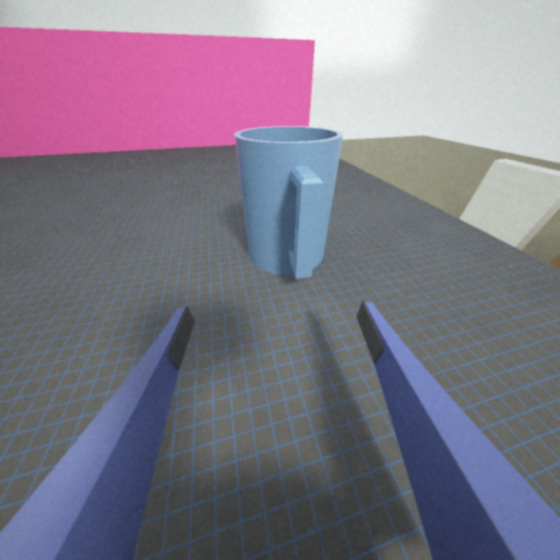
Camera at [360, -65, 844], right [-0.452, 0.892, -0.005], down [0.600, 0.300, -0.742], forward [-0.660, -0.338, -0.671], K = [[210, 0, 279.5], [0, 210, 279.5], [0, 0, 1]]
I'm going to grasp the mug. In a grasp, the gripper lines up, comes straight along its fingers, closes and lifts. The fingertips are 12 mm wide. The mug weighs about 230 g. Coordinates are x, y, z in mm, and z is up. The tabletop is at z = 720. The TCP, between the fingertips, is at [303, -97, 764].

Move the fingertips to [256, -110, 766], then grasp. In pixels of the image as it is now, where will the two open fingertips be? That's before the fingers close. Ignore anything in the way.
[228, 252] and [353, 249]

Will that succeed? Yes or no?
No

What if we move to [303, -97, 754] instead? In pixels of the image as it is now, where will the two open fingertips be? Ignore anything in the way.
[197, 326] and [354, 321]

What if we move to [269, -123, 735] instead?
[210, 292] and [321, 289]
